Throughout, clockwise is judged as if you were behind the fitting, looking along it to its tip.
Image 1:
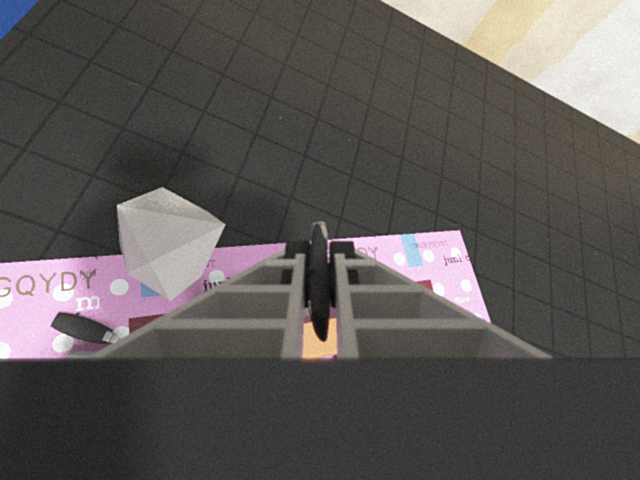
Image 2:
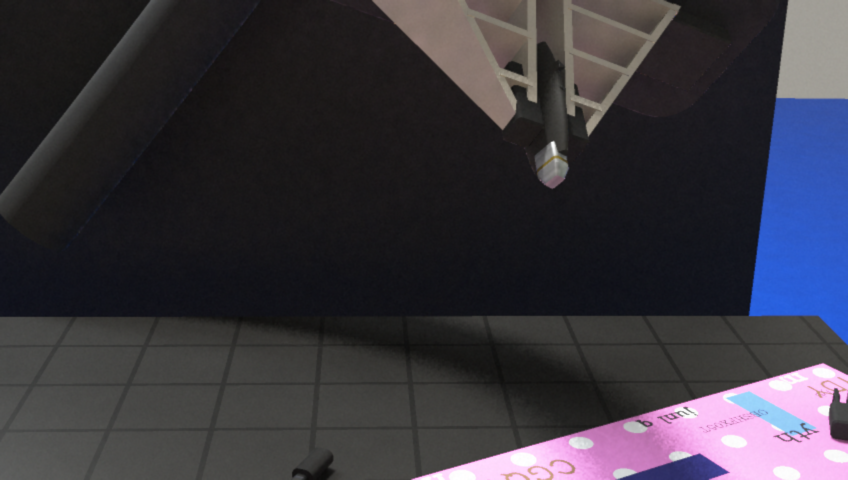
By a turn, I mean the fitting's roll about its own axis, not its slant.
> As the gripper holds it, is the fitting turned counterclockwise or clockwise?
Counterclockwise
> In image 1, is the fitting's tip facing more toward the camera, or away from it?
Away
